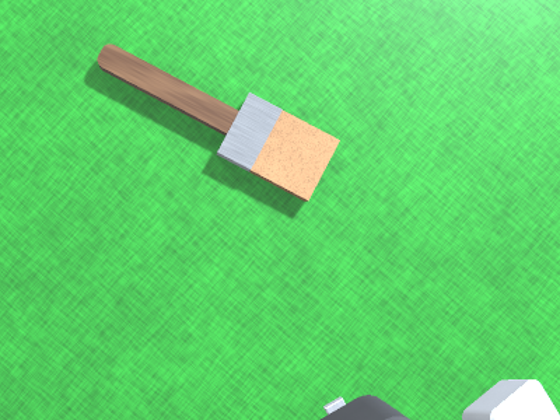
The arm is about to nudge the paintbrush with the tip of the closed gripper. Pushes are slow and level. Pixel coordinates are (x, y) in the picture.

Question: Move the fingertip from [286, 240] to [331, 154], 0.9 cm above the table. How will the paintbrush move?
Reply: It slides, and turns counterclockwise by about 25° (seen from above).
